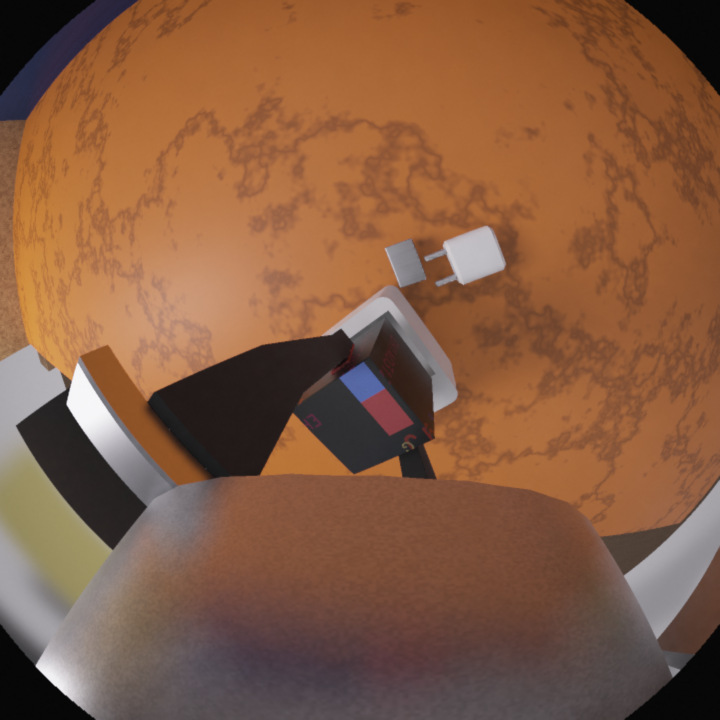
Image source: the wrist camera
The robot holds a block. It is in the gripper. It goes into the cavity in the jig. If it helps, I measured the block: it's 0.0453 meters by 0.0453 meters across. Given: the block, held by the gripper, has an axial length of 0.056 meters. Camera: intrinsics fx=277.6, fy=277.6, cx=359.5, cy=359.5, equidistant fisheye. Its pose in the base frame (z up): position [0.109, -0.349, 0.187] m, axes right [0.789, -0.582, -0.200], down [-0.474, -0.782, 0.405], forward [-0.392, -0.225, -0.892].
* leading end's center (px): [378, 368]
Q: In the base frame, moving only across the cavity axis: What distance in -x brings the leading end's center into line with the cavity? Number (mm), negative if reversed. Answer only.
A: 1.3
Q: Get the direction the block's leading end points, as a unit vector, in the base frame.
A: [0.00, 0.00, -1.00]
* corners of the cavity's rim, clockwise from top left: [327, 354], [388, 310], [435, 373], [374, 409]
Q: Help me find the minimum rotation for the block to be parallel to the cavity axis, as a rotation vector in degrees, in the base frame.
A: [0, 0, 0]
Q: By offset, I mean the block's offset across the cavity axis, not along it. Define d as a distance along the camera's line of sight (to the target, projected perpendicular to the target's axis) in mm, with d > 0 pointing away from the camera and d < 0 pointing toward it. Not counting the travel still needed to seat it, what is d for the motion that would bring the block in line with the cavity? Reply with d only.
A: 2.0
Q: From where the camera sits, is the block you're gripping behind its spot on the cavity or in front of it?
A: In front
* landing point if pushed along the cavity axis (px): [381, 361]
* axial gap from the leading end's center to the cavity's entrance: 10.7 mm
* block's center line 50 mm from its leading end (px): [362, 417]
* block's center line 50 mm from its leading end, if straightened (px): [362, 417]
